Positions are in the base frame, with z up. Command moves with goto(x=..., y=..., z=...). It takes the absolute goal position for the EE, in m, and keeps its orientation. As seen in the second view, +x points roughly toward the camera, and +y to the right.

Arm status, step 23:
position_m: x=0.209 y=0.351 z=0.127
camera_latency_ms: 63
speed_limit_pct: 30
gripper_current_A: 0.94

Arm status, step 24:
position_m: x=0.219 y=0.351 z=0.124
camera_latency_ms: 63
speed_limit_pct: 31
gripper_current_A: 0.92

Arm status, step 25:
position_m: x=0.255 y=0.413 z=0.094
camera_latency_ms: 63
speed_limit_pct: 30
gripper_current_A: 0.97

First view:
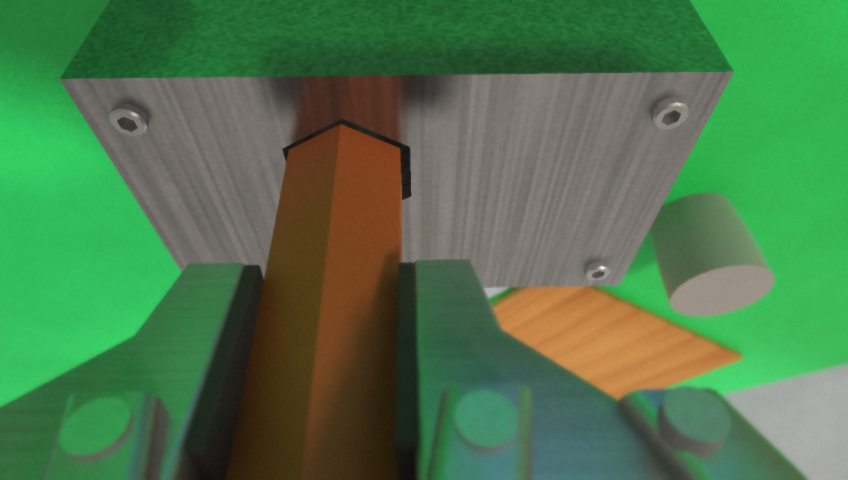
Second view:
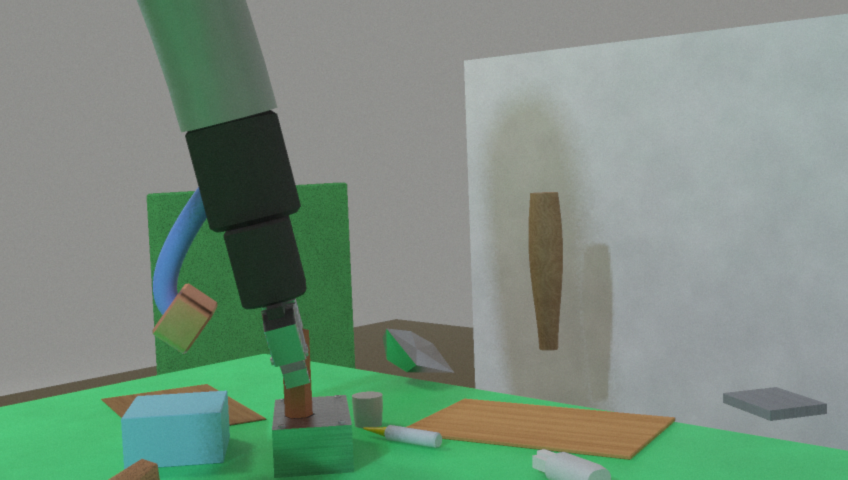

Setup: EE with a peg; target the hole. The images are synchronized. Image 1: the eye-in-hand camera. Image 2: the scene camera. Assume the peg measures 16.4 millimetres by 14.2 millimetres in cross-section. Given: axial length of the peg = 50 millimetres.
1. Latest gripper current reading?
0.97 A
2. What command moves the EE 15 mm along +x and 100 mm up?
goto(x=0.270, y=0.413, z=0.194)
